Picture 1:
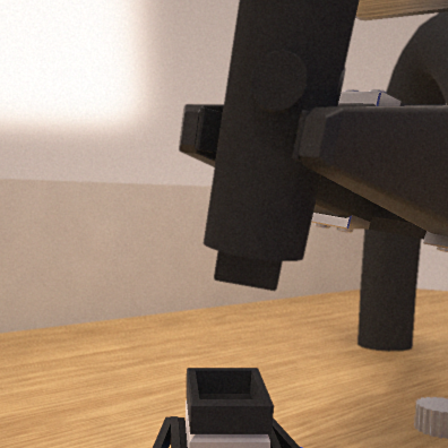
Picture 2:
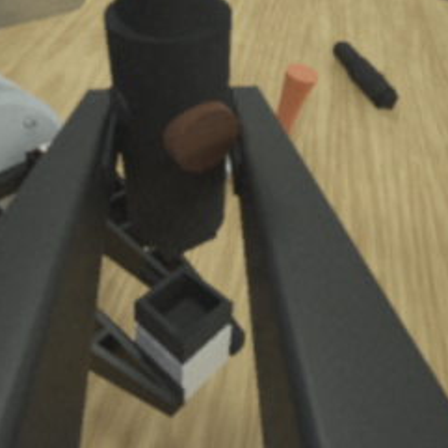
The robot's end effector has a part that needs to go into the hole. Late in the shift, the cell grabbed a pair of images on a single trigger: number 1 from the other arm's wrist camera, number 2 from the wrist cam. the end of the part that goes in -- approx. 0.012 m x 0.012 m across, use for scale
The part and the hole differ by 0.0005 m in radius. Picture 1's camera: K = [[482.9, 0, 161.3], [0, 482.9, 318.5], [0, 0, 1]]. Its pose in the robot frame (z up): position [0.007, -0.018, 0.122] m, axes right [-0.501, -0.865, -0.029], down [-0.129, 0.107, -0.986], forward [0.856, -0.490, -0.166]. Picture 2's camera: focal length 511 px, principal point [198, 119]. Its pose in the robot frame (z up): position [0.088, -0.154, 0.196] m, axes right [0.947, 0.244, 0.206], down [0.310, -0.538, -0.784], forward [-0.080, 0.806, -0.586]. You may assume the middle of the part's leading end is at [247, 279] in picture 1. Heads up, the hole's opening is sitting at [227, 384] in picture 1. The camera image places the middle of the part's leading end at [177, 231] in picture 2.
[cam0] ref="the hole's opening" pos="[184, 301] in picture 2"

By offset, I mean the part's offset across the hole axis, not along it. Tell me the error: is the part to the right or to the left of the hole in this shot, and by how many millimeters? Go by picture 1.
To the right, 3 millimeters

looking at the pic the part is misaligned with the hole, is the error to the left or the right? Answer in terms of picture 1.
to the right

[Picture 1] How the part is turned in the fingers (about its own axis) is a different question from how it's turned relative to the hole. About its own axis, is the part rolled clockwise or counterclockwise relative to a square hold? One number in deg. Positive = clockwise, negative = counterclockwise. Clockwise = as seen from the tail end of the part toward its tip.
-29

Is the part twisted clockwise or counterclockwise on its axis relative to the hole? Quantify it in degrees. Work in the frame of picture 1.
15° clockwise

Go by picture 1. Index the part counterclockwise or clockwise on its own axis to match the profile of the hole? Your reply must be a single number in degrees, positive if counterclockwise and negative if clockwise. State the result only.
+15

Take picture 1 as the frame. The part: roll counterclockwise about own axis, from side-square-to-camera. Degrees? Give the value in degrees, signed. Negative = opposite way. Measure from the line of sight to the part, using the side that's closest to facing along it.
-3

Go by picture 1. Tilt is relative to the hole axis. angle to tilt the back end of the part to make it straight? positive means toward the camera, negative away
+4°

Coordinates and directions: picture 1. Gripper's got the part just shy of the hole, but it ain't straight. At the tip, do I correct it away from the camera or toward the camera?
Away

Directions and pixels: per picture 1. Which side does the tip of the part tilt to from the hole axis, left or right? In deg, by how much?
6° left
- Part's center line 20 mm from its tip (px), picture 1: [266, 176]
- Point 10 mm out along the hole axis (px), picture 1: [229, 342]
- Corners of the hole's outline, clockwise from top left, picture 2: [145, 300], [184, 271], [222, 301], [184, 334]
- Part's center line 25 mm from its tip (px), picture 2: [173, 138]
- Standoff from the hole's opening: 24 mm
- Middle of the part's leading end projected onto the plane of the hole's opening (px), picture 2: [175, 307]
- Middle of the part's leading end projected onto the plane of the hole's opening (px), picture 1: [240, 384]
